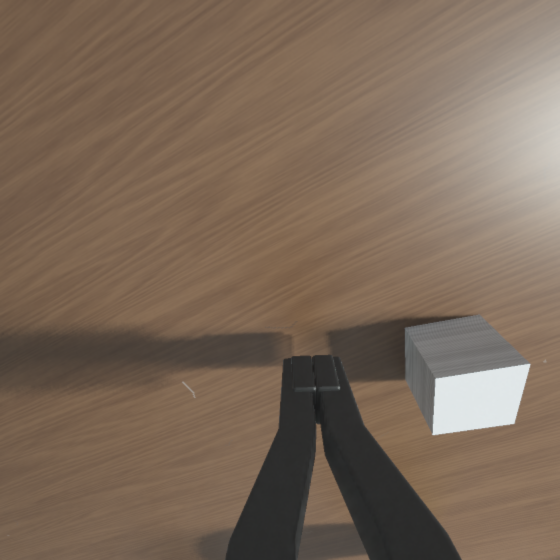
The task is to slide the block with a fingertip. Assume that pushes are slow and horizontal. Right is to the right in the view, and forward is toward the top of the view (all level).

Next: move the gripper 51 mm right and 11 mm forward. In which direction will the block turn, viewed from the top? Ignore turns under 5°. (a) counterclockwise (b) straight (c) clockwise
c
